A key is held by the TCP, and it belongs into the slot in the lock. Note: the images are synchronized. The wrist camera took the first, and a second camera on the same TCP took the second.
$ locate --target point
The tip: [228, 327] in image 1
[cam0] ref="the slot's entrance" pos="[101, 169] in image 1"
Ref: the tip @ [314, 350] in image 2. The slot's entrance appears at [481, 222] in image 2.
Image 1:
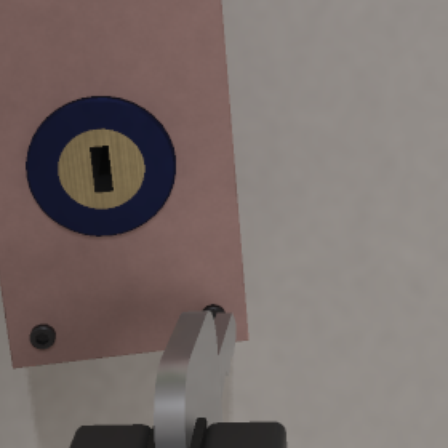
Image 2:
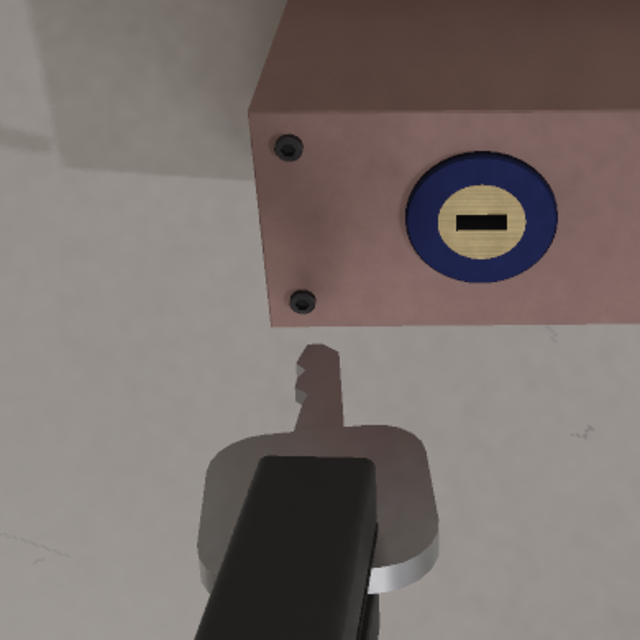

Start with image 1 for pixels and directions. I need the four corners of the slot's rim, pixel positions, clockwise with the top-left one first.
[89, 147], [108, 145], [113, 191], [94, 193]
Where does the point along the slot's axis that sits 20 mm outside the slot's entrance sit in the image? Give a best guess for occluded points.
[92, 220]
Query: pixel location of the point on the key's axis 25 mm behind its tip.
[206, 398]
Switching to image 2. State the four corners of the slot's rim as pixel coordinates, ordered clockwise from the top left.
[456, 214], [507, 214], [507, 230], [456, 230]
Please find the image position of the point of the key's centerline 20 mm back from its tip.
[317, 427]
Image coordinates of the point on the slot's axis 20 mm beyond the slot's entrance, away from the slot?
[485, 304]
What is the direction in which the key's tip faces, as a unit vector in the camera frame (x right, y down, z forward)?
[-0.15, -0.33, 0.93]
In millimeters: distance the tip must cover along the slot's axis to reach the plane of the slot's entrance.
8.3 mm
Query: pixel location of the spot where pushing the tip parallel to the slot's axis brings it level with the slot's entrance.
[320, 316]
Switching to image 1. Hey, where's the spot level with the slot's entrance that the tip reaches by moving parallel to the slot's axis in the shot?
[225, 302]
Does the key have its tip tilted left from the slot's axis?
no
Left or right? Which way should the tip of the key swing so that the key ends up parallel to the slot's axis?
left
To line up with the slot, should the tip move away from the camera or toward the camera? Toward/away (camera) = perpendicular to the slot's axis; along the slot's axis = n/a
toward
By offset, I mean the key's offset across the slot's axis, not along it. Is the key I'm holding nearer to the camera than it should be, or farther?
It's farther than it should be.
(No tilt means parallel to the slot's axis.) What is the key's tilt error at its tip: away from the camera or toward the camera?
The tip is off by 7° away from the camera.
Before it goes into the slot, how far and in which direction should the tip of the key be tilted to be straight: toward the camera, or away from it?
7° toward the camera
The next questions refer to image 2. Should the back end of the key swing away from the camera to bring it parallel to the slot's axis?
yes
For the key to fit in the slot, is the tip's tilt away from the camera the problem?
Yes
